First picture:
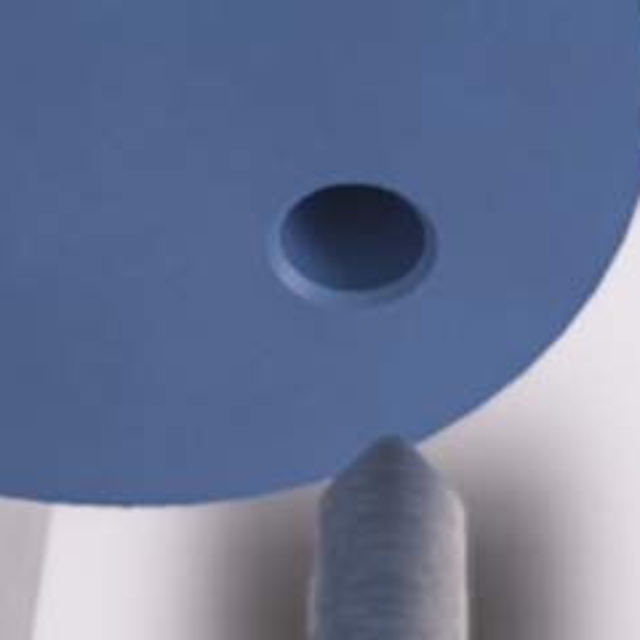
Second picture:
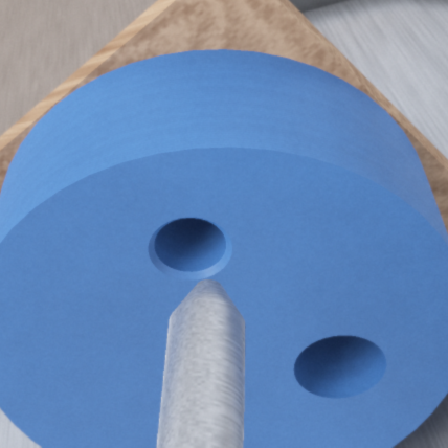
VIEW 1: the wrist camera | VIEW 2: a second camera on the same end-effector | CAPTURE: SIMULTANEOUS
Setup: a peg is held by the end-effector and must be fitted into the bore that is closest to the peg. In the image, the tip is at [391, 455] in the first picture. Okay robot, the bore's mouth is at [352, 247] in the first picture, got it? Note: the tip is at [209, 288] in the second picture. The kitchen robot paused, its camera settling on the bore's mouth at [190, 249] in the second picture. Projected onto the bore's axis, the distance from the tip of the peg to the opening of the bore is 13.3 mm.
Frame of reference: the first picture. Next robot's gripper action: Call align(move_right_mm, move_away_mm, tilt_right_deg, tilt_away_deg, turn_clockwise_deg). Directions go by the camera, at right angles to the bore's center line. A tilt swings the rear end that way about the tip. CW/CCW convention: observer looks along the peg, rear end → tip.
align(-2.7, -5.6, 1, 7, 0)
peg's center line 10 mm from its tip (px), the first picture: [388, 573]
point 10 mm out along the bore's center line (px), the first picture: [350, 355]
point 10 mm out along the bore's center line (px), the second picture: [191, 302]
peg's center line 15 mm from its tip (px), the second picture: [203, 395]
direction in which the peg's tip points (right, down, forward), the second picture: [0.08, -0.61, 0.79]
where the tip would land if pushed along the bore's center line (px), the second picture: [206, 217]
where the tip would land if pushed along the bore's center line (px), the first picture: [390, 306]
